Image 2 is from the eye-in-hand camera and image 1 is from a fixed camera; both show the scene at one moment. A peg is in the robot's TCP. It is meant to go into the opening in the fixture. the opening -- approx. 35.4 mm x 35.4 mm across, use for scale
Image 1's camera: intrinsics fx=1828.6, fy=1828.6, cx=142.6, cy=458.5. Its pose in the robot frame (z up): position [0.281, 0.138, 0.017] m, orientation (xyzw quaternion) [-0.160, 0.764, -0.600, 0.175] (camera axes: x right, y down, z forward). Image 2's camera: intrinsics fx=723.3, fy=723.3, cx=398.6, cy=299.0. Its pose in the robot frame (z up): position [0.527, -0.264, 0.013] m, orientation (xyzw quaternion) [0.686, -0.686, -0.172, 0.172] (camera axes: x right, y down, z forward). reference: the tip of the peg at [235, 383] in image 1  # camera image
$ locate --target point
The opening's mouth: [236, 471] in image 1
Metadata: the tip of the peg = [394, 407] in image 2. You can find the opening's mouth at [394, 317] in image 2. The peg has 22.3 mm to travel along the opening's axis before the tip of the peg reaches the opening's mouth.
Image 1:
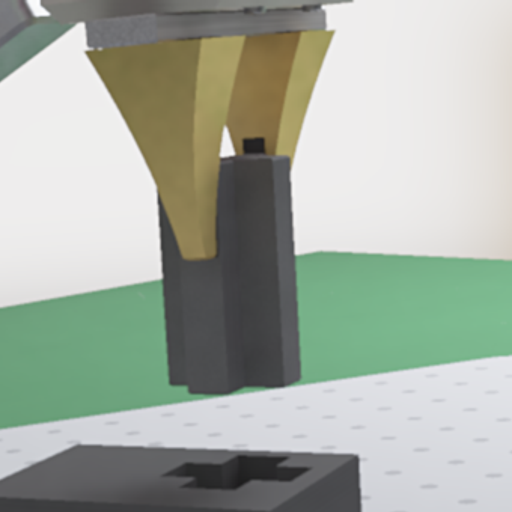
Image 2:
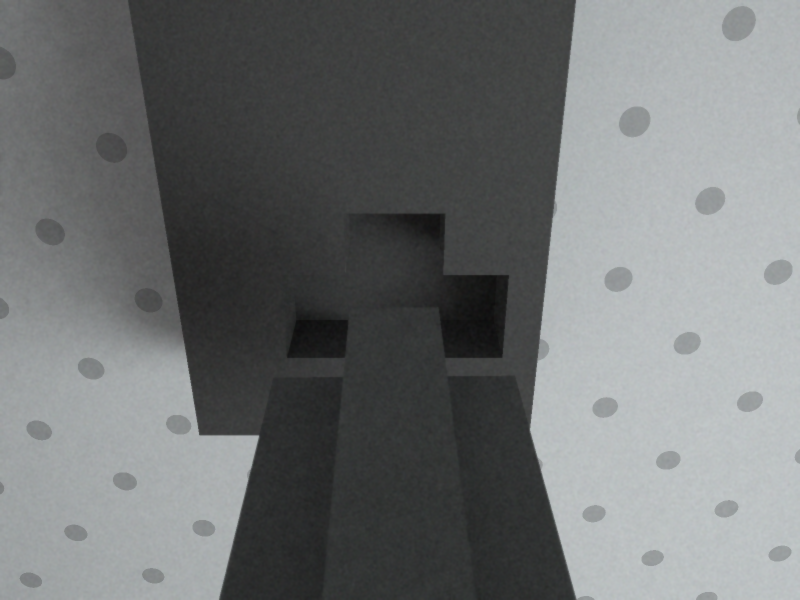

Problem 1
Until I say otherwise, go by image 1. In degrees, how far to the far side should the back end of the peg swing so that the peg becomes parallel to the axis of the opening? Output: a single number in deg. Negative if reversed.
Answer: -1

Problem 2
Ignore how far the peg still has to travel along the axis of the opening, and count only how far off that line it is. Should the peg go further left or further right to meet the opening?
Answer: left

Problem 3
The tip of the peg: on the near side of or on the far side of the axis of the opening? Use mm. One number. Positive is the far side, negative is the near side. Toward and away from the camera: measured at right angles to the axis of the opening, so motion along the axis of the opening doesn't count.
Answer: -0.3

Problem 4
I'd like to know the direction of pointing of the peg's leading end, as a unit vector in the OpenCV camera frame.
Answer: [0.07, 0.98, 0.21]

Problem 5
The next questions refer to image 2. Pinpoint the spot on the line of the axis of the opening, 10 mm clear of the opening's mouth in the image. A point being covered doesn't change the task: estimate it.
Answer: [394, 351]

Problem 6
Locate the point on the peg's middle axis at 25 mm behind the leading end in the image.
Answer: [396, 555]

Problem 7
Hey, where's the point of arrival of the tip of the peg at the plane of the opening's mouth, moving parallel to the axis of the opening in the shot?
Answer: [395, 323]

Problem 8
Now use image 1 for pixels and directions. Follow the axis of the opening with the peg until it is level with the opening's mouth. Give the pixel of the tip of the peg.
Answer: [240, 471]

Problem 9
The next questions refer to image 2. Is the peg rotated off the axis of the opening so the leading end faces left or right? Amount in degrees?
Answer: left, 1°

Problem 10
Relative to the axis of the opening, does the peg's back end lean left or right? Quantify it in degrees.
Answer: right, 1°
